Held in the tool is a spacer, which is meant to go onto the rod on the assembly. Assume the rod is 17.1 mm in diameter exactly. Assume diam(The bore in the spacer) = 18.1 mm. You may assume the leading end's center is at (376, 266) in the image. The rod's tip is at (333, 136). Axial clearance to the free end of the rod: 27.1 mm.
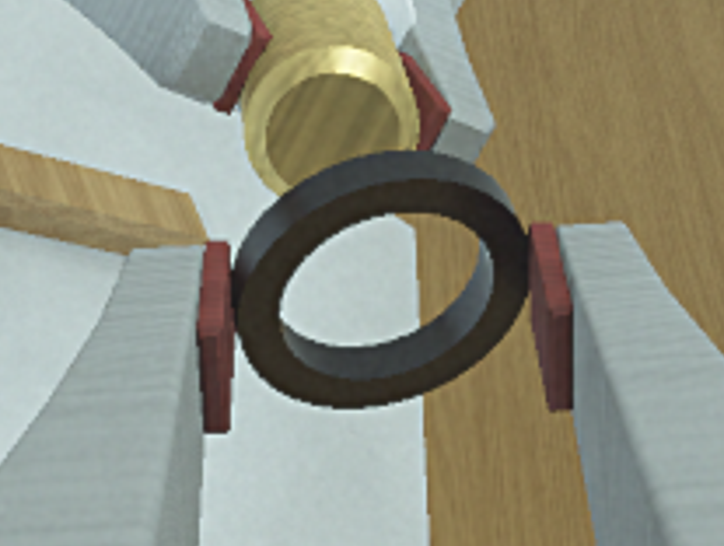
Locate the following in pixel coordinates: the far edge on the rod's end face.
(347, 198)

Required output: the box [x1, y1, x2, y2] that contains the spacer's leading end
[228, 147, 517, 375]

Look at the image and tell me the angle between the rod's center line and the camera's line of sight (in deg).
20.3 degrees

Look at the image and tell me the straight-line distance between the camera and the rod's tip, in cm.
19.3 cm

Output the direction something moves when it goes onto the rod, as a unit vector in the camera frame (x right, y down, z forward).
[-0.17, -0.28, 0.95]

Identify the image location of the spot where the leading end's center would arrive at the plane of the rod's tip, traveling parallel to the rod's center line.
(349, 153)

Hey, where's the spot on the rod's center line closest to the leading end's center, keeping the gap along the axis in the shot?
(357, 246)

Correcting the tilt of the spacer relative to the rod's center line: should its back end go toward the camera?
Yes

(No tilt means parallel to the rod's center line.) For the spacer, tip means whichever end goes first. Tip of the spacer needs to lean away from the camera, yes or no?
Yes

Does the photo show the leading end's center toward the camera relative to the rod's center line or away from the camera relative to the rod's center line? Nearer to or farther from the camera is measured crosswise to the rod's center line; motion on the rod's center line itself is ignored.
Away

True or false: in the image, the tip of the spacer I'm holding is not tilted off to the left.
False
